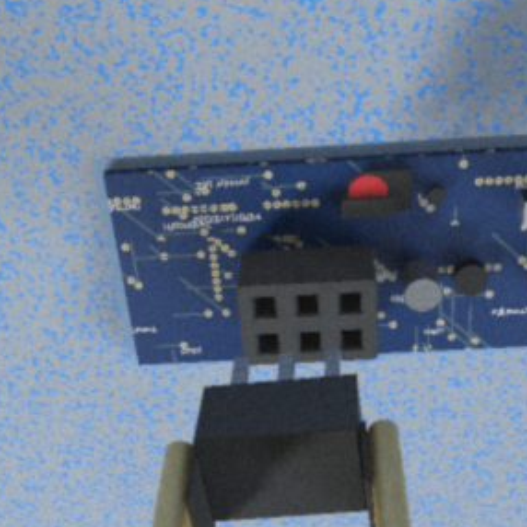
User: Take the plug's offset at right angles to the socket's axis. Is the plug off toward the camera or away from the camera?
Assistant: away from the camera

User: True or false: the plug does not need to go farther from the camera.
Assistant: True

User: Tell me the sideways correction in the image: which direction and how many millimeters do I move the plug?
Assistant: Right, 3.2 mm

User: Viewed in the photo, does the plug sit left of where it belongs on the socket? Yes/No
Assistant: Yes

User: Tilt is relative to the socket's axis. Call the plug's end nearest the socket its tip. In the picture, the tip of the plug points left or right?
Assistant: right

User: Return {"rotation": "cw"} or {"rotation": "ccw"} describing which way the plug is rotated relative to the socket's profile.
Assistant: {"rotation": "ccw"}

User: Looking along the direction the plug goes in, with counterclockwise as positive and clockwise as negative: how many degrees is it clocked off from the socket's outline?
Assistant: 4°
